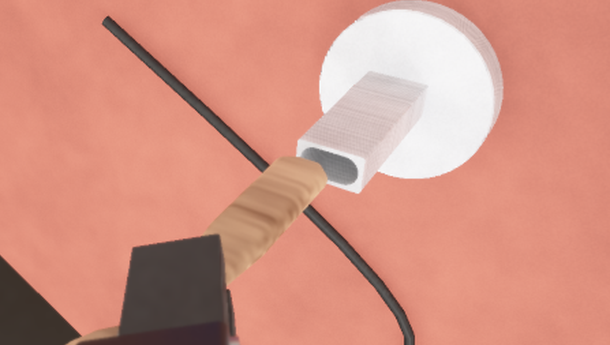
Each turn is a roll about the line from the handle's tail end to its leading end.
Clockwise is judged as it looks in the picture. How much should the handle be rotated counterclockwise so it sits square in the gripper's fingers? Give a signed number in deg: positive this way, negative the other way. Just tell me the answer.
12.4

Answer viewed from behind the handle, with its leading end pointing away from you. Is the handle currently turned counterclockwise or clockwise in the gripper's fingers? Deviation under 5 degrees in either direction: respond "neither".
Clockwise

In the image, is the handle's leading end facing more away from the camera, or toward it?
Away
